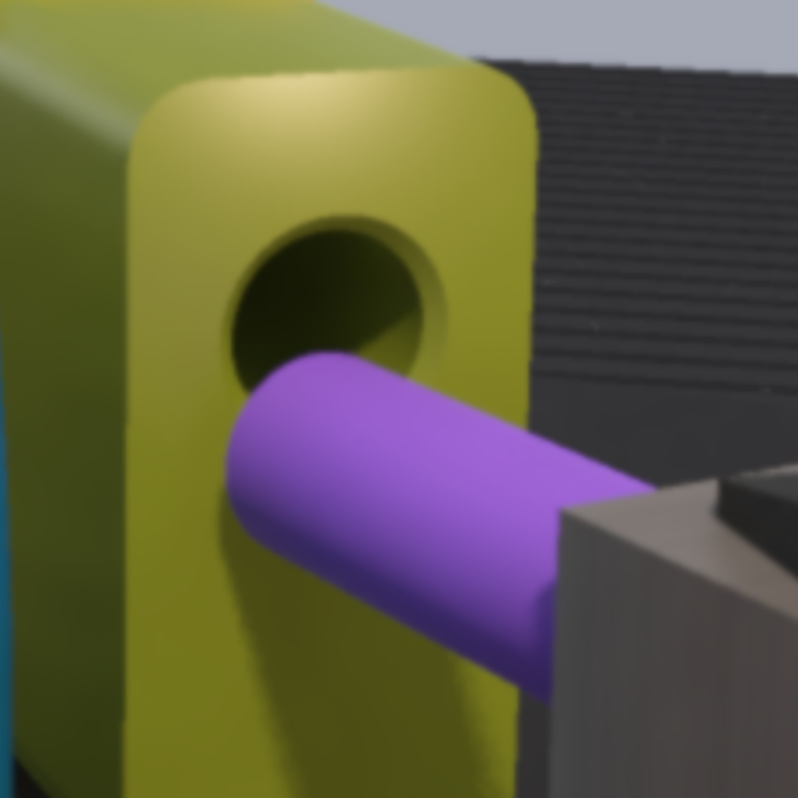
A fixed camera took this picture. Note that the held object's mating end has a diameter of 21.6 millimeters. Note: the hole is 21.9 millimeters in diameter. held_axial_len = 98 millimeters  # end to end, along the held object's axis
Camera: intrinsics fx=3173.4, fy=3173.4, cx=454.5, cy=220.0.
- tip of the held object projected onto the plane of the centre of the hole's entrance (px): (298,444)

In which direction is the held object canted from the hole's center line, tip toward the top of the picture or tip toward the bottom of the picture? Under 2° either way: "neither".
neither
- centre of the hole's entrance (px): (335,336)

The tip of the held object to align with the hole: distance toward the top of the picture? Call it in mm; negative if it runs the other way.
11
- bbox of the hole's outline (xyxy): [238, 233, 430, 437]
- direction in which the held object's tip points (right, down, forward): [-0.55, -0.19, 0.82]
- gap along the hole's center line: 2 mm
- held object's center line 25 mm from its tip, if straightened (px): (408,522)
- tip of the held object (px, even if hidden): (307,450)

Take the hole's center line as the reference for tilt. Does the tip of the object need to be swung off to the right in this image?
Yes.
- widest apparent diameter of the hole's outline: 211 px
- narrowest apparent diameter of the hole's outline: 185 px
